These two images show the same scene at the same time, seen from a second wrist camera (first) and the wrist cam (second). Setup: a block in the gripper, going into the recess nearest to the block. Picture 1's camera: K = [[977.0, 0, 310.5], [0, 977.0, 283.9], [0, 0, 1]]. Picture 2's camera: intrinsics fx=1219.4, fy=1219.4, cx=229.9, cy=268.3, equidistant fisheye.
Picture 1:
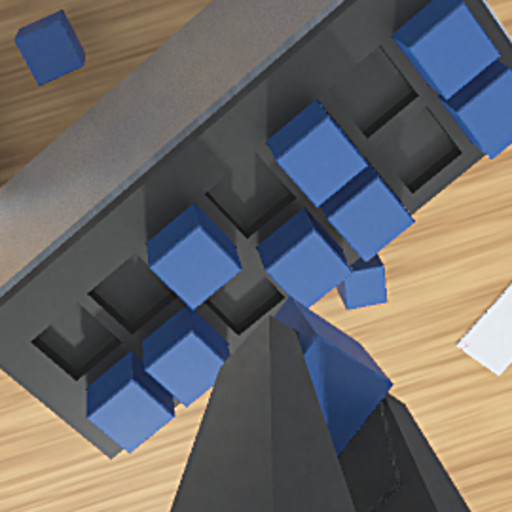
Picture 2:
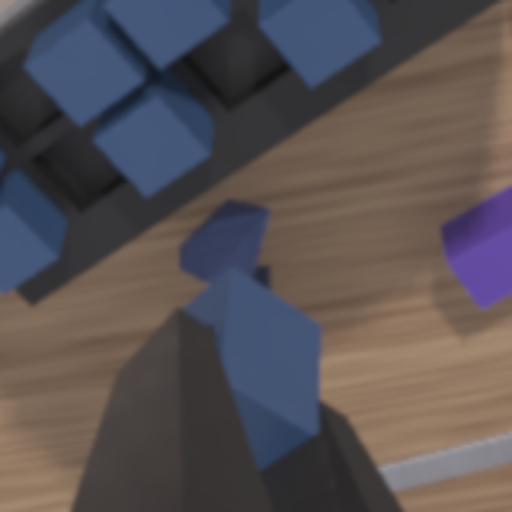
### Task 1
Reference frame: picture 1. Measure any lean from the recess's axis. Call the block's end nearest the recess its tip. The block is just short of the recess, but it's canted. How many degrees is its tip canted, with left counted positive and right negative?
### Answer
+5°

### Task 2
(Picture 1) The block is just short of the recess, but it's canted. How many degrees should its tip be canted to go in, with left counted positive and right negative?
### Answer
-5°

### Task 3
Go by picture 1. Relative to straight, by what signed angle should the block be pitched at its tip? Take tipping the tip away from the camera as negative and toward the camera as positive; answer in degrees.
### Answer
+7°

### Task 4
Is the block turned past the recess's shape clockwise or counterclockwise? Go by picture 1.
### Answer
counterclockwise

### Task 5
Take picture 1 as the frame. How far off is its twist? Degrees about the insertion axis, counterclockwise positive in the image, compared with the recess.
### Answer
+12

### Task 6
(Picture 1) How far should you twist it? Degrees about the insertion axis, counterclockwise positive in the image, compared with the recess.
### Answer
-12

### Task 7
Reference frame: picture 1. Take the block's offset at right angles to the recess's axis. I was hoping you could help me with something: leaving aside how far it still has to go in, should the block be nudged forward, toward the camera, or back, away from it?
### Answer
back

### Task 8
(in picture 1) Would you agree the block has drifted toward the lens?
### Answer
Yes

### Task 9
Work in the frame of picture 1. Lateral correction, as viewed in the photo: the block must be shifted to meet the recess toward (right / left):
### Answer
Right

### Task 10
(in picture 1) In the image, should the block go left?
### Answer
No

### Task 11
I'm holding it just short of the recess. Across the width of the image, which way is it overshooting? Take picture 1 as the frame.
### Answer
To the left.
